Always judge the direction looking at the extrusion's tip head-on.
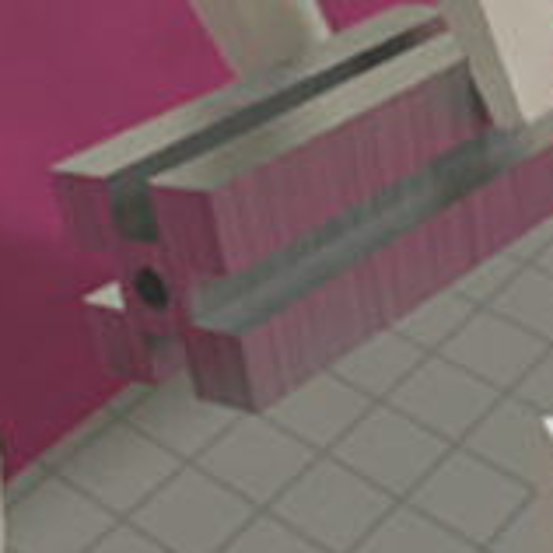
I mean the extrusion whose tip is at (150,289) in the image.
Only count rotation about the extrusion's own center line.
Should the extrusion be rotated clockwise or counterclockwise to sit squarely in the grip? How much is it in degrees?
23° counterclockwise
